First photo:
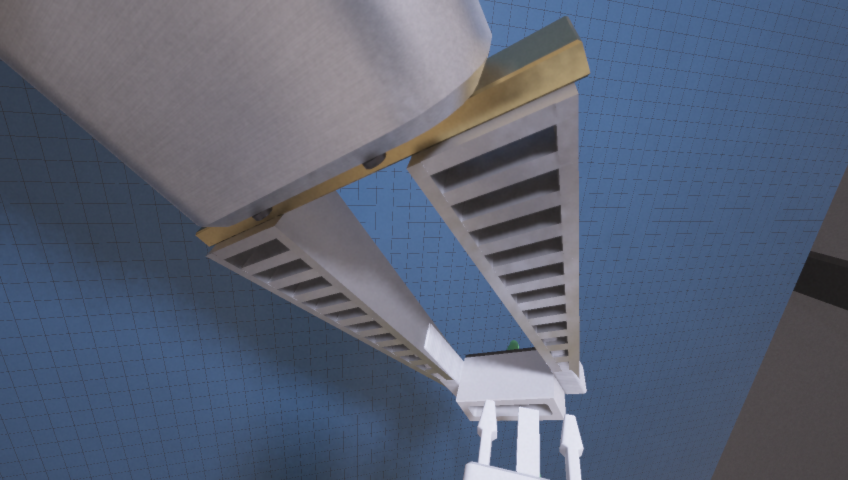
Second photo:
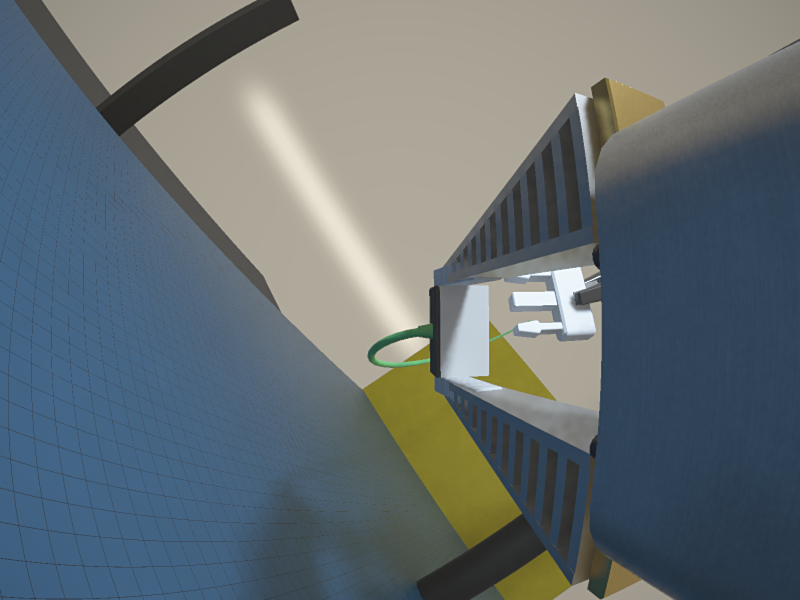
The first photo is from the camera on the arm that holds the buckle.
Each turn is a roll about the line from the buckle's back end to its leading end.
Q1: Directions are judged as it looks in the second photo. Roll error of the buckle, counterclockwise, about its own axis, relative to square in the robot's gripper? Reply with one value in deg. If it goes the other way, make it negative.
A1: 26.6
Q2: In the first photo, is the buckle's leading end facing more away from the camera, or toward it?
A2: Away
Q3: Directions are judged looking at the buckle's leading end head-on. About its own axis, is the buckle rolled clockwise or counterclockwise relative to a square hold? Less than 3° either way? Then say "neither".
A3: Counterclockwise
